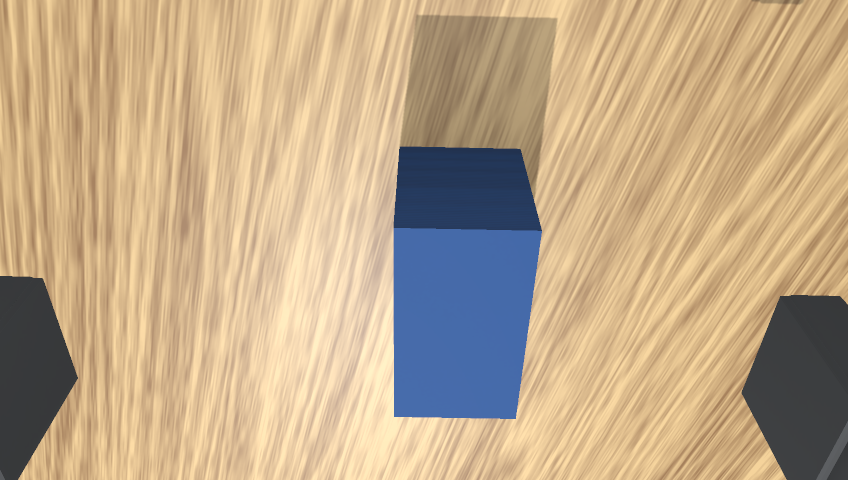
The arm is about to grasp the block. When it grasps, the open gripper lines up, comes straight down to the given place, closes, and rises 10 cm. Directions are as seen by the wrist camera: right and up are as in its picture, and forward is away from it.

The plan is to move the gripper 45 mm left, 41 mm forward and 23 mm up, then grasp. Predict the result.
A finger hits the block on the way in.
